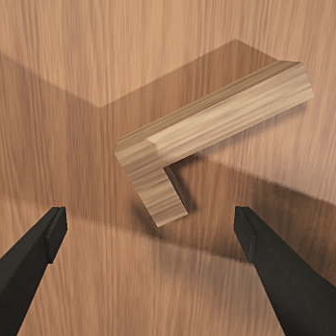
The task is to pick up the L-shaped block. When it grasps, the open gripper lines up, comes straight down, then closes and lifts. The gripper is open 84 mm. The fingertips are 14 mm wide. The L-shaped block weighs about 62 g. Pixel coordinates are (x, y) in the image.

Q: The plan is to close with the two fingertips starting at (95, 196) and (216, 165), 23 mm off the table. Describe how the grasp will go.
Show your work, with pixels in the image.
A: Way in: clear.
The fingers overlap it by 5 mm from their tips.
Width at the pads: 25 mm
Once gripped, the pads press on it head-on.
Weight: about 62 g
Center of mass: (194, 136), 41 mm horizontally from the middle of where it's gripped
The pads can hold that.
Answer: It's held firmly, and lifts cleanly.
